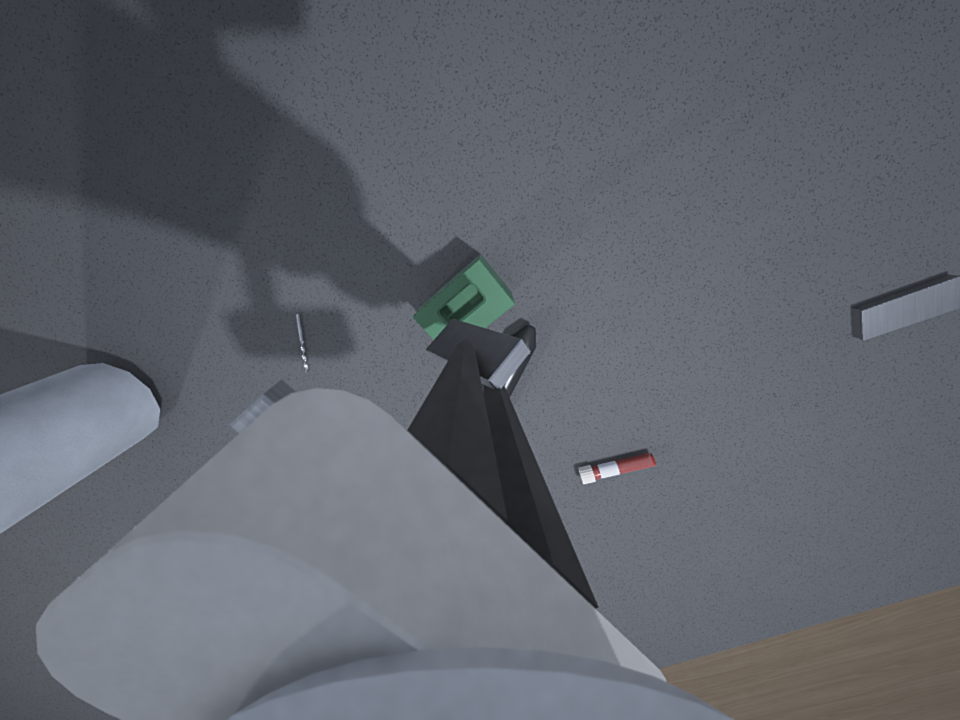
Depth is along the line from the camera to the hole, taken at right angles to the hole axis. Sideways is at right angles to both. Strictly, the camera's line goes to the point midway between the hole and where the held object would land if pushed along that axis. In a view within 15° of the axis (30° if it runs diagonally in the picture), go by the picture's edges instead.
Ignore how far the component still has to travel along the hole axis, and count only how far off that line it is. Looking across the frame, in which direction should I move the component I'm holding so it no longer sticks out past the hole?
To the right.
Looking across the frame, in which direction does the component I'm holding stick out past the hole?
To the left.
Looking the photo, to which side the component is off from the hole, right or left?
Left
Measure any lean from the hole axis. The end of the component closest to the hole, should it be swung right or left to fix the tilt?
It should be swung right.
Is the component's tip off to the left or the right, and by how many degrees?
The left, 32°
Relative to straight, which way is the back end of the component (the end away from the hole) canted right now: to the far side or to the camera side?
Camera side
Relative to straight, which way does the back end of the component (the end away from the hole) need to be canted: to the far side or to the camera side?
Far side
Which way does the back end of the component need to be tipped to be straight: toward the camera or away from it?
The back end needs to be tipped away from the camera.
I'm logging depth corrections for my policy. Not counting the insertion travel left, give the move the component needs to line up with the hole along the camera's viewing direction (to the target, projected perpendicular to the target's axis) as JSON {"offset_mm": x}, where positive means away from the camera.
{"offset_mm": -16}
